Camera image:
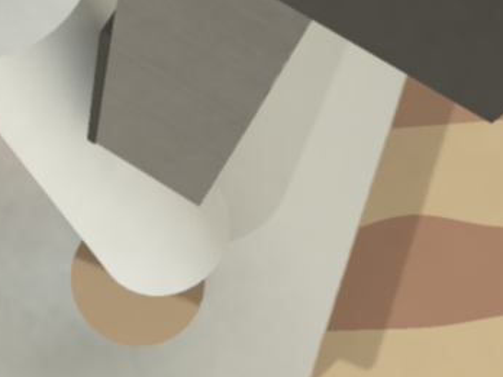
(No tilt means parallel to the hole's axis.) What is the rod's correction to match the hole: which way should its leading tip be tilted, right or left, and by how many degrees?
Left, 19 degrees
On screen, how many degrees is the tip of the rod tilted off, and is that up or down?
13°, down
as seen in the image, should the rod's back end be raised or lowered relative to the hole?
it should be lowered.
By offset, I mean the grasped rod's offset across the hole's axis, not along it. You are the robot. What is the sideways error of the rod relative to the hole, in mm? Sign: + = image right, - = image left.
+3 mm
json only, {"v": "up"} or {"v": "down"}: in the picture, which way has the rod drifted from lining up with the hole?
{"v": "up"}
